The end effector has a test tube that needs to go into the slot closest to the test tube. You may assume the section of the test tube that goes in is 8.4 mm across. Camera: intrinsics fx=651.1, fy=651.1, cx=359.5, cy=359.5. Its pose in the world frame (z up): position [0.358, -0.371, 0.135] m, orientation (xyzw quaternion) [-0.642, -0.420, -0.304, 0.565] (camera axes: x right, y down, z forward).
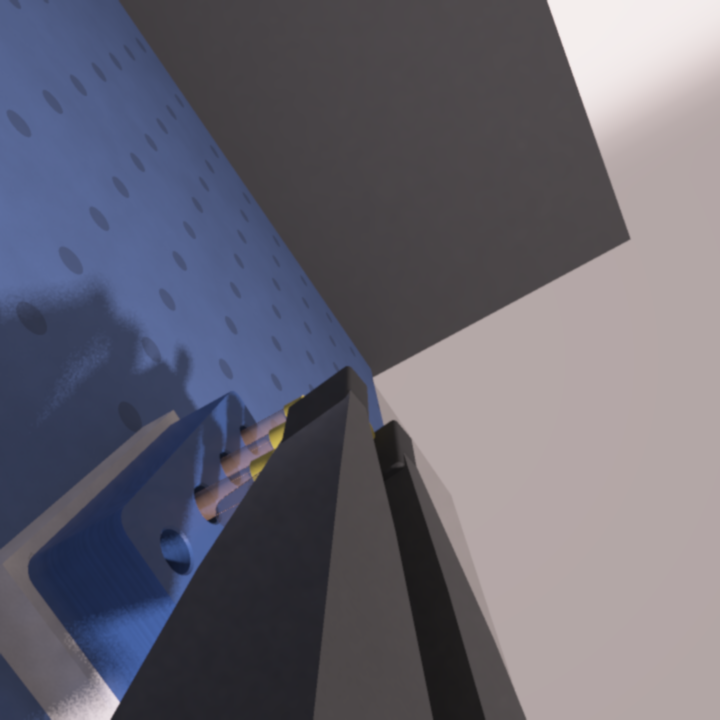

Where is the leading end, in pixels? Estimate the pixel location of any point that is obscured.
(220, 519)
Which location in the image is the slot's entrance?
(177, 550)
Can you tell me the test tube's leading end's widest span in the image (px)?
15
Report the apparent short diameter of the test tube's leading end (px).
8
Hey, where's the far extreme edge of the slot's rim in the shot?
(188, 544)
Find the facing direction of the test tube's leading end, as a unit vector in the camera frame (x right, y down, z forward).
[-0.79, 0.57, 0.22]
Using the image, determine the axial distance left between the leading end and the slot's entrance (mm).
12.5
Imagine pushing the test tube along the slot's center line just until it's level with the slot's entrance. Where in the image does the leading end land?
(179, 540)
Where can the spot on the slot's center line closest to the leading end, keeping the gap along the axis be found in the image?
(218, 529)
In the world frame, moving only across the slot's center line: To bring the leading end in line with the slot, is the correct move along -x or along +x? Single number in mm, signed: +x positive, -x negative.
1.8
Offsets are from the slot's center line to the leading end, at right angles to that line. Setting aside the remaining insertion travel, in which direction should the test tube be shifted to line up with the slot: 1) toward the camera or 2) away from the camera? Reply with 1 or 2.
1
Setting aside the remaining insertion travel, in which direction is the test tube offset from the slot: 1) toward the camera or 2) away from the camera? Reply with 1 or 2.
2
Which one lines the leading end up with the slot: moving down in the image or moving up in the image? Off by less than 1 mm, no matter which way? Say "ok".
down
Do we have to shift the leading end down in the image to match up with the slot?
yes
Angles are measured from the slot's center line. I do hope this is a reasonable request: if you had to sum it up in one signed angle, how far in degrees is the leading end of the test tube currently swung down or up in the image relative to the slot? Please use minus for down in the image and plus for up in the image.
-6.8°
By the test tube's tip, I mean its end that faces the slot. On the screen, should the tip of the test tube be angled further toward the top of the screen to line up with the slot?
Yes
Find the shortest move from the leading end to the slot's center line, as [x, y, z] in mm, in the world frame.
[1.8, -2.9, 0.0]
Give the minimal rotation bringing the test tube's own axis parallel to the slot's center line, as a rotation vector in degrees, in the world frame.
[-3, 7, 0]
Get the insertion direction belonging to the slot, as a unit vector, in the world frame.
[0.00, 0.00, -1.00]
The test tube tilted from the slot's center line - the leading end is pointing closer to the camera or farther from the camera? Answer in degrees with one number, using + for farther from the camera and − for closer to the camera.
3.3
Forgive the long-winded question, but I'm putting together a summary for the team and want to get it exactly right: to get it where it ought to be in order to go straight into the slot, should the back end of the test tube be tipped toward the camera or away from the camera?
Away
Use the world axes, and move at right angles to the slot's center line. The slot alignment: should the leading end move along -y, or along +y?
-y
